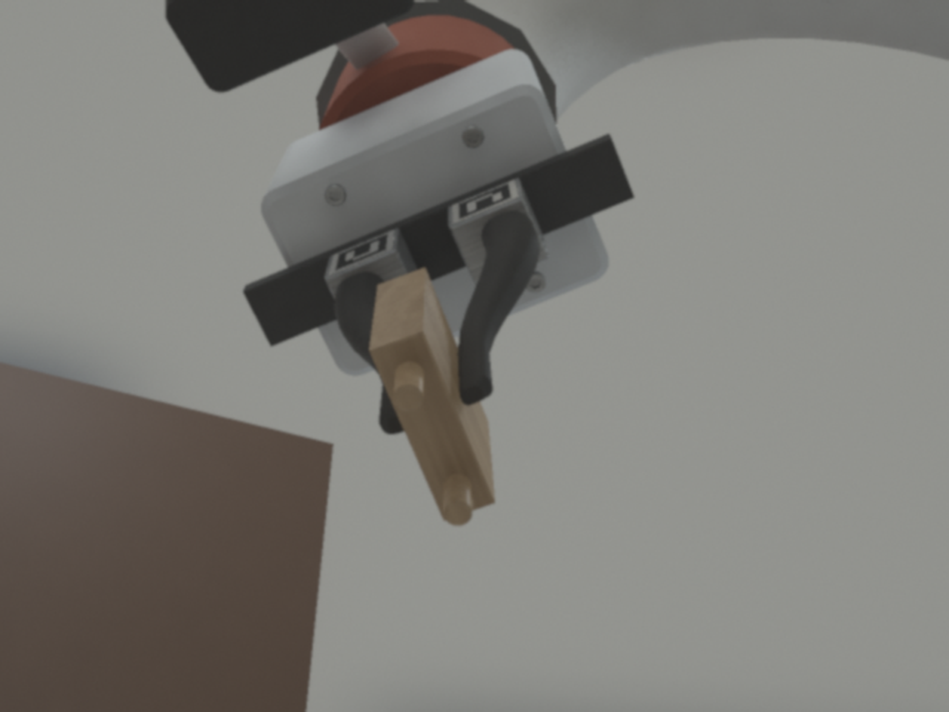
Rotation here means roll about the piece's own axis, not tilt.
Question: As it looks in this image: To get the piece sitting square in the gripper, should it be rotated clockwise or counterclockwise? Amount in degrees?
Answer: counterclockwise, 2 degrees

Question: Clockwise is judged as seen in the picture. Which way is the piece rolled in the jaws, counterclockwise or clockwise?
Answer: clockwise

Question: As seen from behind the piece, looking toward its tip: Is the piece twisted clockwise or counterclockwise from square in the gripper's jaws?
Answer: counterclockwise

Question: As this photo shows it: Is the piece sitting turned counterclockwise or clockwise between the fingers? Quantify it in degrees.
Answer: clockwise, 2 degrees
